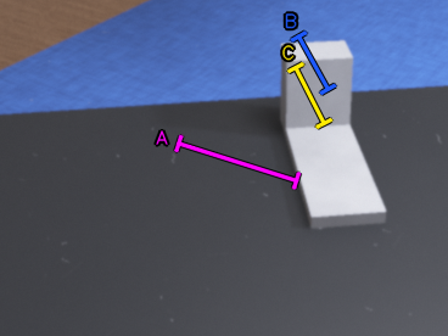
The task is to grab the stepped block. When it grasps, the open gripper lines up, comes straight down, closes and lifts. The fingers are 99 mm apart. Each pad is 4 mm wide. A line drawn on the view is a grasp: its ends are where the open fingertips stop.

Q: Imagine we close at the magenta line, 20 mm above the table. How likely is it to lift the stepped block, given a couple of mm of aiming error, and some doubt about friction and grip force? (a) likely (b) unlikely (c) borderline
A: b
